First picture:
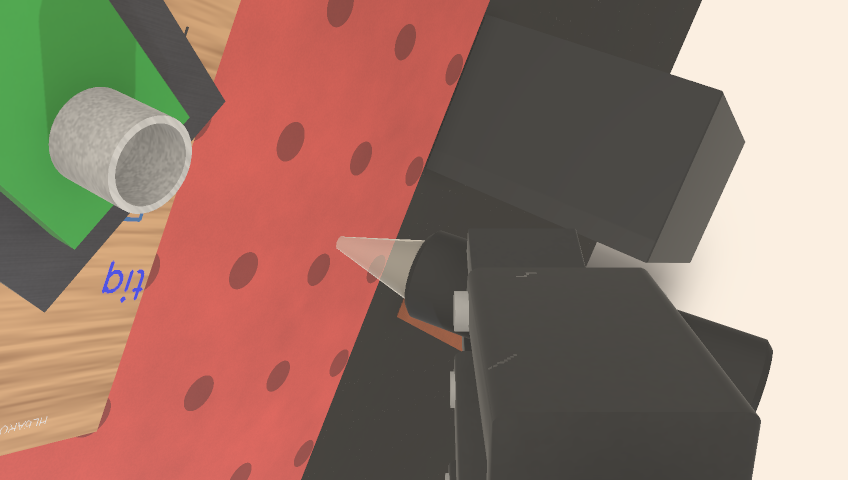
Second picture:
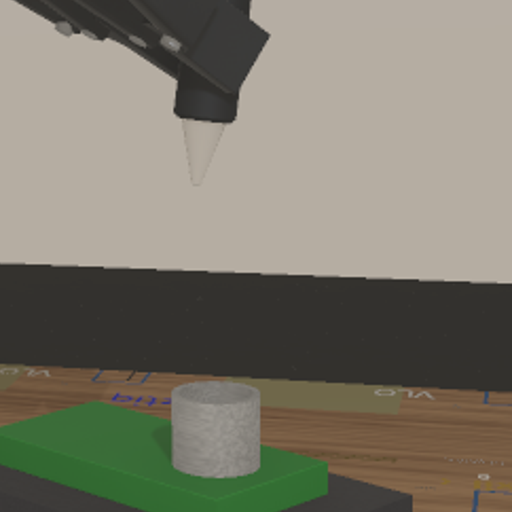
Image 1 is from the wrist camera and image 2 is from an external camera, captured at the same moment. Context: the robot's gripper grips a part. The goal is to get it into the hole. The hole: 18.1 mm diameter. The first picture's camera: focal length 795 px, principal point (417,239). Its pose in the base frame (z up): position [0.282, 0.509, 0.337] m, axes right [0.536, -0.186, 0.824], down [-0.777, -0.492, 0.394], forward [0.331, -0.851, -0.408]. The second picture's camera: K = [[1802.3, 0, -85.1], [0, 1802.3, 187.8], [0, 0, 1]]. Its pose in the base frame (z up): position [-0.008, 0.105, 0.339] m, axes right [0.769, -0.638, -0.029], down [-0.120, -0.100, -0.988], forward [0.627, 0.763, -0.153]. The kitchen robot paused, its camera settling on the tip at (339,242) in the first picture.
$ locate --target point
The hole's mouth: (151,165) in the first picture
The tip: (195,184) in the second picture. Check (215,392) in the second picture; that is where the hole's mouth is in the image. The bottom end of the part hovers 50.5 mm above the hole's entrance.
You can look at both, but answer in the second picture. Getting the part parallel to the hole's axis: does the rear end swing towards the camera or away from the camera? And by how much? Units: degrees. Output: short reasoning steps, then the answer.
If it were straight, the part would be seen about 81° from end-on
It's seen about 85° from end-on
Its rear end leans 85 - 81 = 4° away from the camera, so its tip points towards the camera
Answer: towards, 4°
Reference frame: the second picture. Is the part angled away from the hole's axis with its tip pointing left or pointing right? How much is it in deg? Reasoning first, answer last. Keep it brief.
Tip at (195,184)
20 mm back along its center line: (206,102)
If it were straight, that would be at (195,102)
The difference has a component of 10.8 px right
At about 4.19 px/mm, that's 10.8 / 4.19 = 2.6 mm
Its rear end leans asin(2.6 / 20) = 7° that way, so its tip points left
Answer: left, 7°
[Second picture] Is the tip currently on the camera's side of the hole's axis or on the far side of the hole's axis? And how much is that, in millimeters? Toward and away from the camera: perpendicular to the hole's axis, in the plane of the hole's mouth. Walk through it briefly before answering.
The second picture: tip at (195,184), hole at (215,392)
The first picture: tip at (339,242), hole at (151,165)
Let g be the gap along the axis, d the offset away from the second picture's camera, and s the offset to the right in the second picture
s ≈ -4.6 mm
In the second picture it looks 50.2 mm out along the axis: 0.96 g + 0.26 d = 50.2
In the first picture it looks -3.0 mm across the axis (down is positive): -0.91 d - 0.41 s = -3.0
Solving: g = 50.8 mm, d = 5.4 mm
Answer: far side, 5.4 mm
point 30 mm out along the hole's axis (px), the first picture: (261,221)
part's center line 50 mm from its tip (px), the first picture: (625,344)
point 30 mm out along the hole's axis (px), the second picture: (215,272)
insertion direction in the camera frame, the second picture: [0.03, 0.99, 0.15]
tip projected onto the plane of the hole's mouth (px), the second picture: (196,386)
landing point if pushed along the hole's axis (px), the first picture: (138,141)
